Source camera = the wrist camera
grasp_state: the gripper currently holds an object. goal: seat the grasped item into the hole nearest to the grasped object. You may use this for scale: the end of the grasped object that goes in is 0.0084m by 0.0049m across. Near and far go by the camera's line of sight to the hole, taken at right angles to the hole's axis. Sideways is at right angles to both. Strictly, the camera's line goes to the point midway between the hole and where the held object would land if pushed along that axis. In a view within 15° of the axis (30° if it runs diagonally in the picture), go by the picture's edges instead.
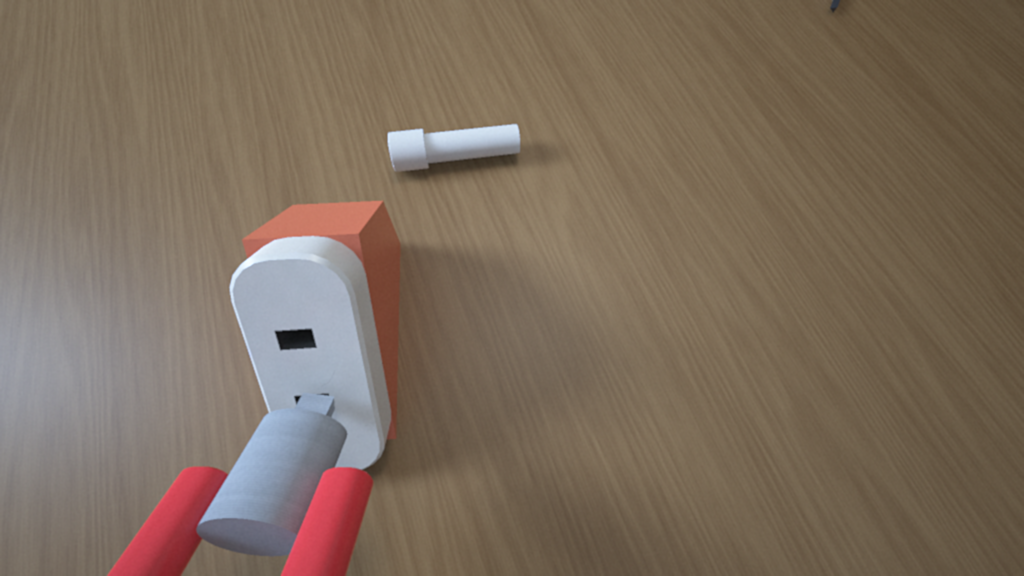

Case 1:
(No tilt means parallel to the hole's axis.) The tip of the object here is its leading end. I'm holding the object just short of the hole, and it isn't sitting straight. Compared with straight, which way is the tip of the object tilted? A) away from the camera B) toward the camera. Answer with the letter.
B
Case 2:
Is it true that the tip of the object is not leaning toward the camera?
No
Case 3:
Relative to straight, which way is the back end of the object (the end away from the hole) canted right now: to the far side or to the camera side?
Far side
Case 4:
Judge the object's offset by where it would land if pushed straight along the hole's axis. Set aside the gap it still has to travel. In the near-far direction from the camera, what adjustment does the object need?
Move it farther from the camera.
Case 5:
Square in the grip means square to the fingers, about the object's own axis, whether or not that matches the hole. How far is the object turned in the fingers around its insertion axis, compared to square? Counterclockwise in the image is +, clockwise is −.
-11°
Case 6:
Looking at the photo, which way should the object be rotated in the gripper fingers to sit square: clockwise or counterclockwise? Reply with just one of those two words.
counterclockwise
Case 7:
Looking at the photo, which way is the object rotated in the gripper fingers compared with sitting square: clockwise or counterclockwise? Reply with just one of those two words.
clockwise
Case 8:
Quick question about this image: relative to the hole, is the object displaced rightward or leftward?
It's displaced rightward.
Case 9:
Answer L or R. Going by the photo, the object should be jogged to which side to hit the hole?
L
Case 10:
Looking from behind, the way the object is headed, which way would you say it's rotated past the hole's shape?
Clockwise.
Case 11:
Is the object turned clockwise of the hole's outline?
Yes.
